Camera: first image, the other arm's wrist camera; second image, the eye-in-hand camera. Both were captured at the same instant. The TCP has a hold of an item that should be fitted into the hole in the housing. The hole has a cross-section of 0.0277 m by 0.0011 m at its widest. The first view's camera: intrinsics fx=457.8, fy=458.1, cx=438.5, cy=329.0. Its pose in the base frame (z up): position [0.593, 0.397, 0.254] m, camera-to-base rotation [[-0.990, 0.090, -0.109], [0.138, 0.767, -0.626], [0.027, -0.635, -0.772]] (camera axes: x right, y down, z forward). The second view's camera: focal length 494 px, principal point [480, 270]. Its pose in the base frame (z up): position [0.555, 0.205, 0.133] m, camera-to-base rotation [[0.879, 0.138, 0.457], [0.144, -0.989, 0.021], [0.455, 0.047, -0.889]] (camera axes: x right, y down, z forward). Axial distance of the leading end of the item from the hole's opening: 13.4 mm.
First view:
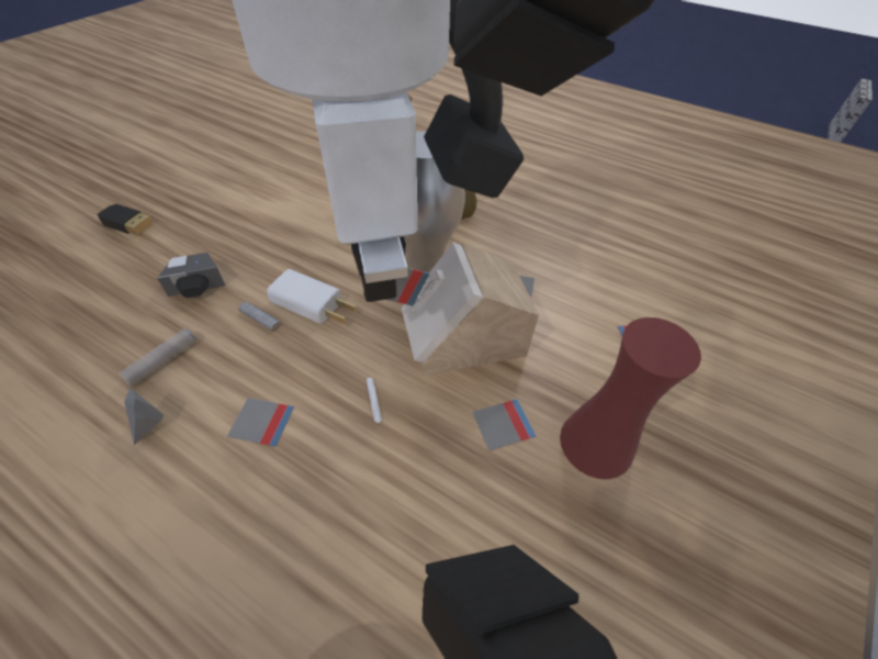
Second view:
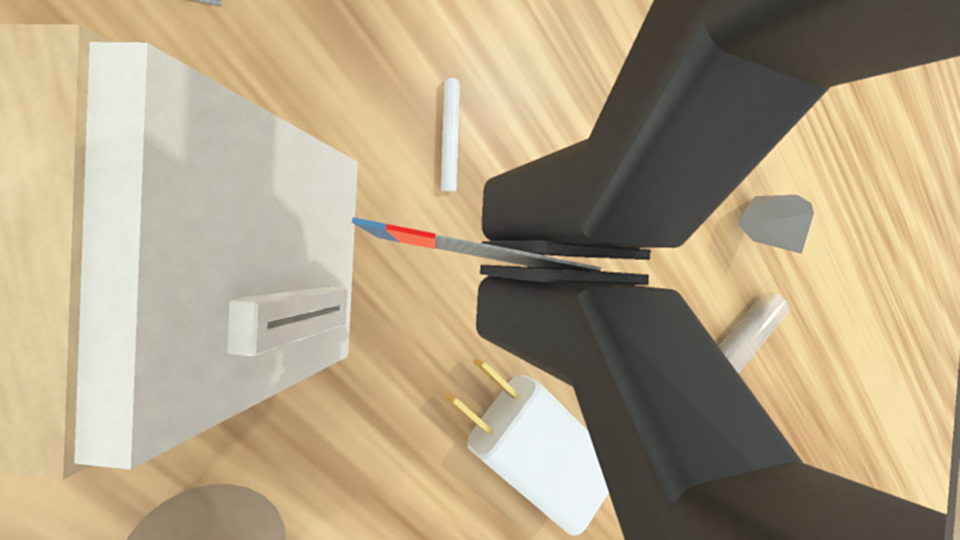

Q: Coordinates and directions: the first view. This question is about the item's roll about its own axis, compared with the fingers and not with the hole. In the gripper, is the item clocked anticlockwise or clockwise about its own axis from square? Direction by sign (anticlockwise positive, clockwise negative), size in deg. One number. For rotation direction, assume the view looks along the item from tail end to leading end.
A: -2

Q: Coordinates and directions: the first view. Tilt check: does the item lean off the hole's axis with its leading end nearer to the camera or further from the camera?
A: Nearer

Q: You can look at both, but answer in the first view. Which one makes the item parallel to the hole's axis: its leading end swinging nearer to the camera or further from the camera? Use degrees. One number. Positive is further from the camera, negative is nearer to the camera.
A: 13
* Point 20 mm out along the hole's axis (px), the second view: [424, 323]

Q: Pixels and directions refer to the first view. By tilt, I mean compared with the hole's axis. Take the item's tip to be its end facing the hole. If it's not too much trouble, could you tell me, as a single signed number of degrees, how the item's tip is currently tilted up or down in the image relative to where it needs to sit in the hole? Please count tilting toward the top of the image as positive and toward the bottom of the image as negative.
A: +4°

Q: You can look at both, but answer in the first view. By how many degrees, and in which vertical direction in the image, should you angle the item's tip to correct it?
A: 4° down
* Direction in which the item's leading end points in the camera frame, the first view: [0.91, 0.19, 0.36]
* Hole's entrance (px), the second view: [310, 315]
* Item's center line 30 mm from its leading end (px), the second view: [566, 268]
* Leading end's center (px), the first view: [420, 290]
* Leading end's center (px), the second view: [367, 229]

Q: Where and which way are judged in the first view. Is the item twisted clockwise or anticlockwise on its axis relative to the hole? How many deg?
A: Clockwise, 3°

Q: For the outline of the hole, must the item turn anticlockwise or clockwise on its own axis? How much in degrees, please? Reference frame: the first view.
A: Anticlockwise, 3°
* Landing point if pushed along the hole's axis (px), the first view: [439, 295]
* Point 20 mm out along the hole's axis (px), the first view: [396, 283]
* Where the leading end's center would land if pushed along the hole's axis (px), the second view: [280, 225]
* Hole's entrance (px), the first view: [423, 291]

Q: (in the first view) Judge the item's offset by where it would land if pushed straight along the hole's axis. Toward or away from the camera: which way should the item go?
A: Away from the camera

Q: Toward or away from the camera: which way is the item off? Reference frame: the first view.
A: Toward the camera

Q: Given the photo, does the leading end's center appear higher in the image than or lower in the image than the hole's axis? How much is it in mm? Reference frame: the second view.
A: Higher, 14 mm

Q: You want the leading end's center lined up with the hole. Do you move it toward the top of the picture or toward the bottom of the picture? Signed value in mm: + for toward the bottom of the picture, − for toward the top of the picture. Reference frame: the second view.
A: 14
